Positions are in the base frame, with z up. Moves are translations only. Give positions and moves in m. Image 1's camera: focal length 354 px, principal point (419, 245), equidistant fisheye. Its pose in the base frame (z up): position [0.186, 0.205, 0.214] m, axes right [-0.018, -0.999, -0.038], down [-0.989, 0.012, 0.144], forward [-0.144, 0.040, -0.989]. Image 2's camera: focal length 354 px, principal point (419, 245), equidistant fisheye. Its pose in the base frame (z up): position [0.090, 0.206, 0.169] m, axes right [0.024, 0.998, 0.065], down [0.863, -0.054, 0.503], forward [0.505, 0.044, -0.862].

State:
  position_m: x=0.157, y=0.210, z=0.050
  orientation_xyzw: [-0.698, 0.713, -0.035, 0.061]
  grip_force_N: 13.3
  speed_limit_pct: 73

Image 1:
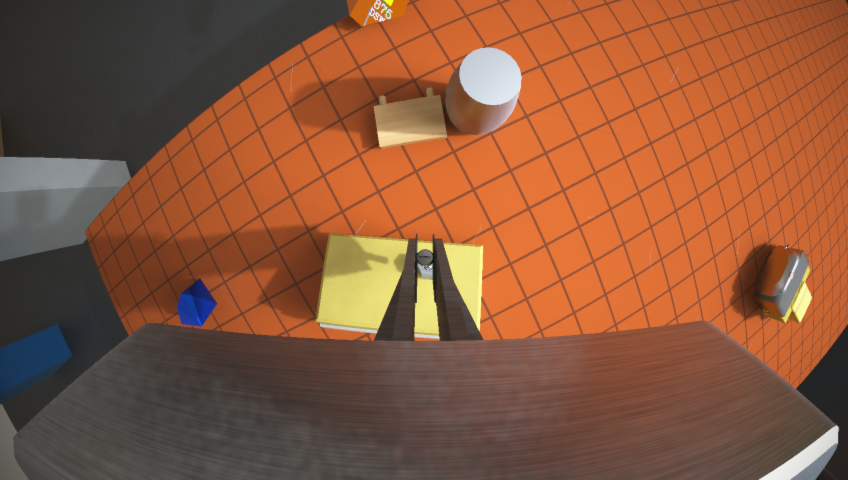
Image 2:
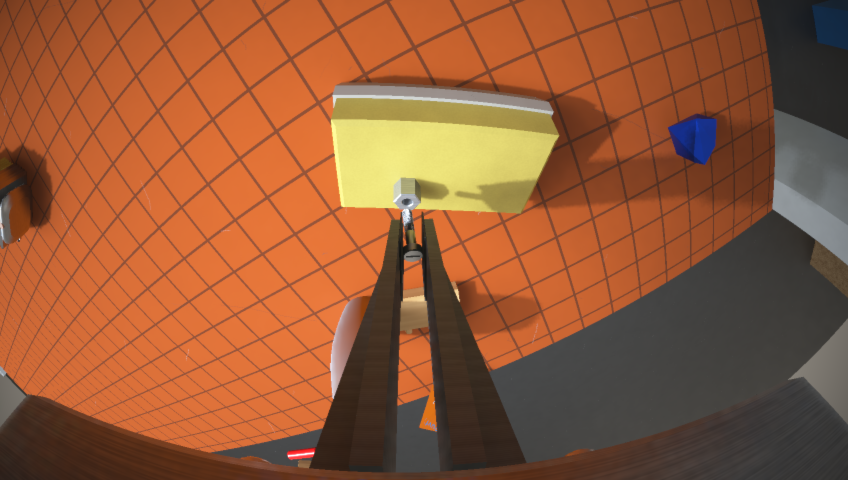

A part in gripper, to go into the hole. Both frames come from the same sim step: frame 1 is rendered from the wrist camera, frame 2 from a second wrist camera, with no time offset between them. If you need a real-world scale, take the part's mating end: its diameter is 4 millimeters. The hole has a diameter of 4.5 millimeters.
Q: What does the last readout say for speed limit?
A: 73%

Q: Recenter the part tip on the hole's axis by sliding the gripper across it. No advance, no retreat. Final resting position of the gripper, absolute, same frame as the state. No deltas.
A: x=0.159, y=0.210, z=0.049

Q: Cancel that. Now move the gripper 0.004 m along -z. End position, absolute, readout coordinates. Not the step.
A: x=0.157, y=0.210, z=0.046
